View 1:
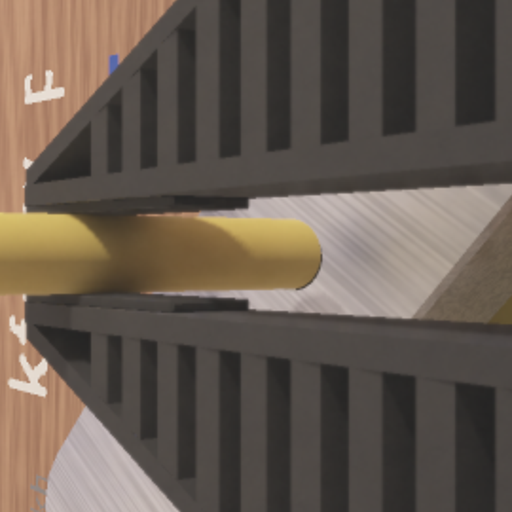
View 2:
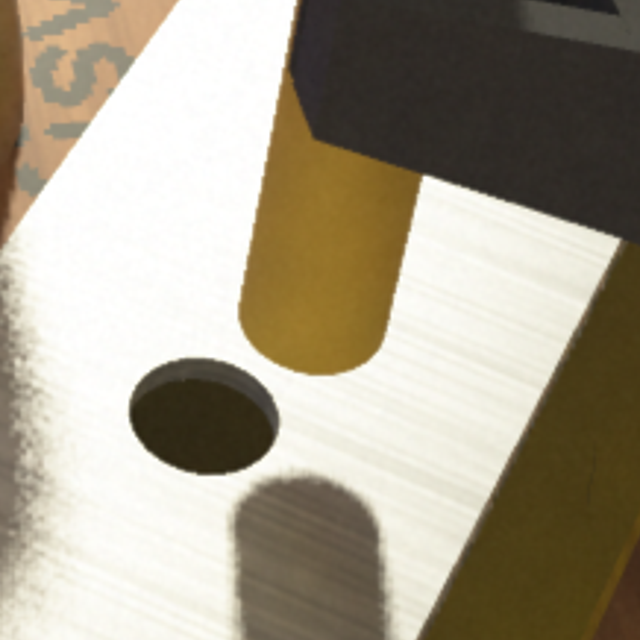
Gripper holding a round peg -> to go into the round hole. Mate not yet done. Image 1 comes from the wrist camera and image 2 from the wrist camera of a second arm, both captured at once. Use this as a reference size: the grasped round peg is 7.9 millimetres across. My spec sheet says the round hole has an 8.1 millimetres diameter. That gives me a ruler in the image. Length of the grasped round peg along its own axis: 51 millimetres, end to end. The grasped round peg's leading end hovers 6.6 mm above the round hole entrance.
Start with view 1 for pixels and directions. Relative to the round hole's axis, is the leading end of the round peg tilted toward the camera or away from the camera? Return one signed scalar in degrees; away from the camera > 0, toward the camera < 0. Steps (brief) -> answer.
Leading end at [289, 254]
30 mm back along its center line: [72, 254]
If it were straight, that would be at [72, 254]
The difference has a component of 0.0 px away from the camera
At about 6.61 px/mm, that's 0.0 / 6.61 = 0.0 mm
Its tail end leans asin(0.0 / 30) = 0° that way
Answer: 0
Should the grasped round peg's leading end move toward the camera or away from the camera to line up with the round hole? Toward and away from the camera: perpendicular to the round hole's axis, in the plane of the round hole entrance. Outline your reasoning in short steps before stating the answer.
View 1: leading end at [289, 254], round hole at [291, 257]
View 2: leading end at [312, 317], round hole at [204, 415]
Let g be the gap along the axis, d the offset away from view 1's camera, and s the offset downward in view 1
s ≈ -0.4 mm
In view 1 it looks 0.2 mm out along the axis: 0.63 g + 0.77 d = 0.2
In view 2 it looks 6.0 mm out along the axis: 0.65 g - 0.28 d - 0.71 s = 6.0
Solving: g = 6.6 mm, d = -5.1 mm
Answer: Away
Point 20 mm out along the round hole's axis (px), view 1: [163, 257]
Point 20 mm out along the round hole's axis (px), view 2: [253, 151]
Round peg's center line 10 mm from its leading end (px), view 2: [340, 185]
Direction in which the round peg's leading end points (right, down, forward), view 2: [-0.12, 0.75, 0.66]
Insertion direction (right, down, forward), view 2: [-0.12, 0.75, 0.66]
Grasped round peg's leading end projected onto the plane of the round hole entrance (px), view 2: [294, 400]
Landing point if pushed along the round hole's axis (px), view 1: [330, 254]
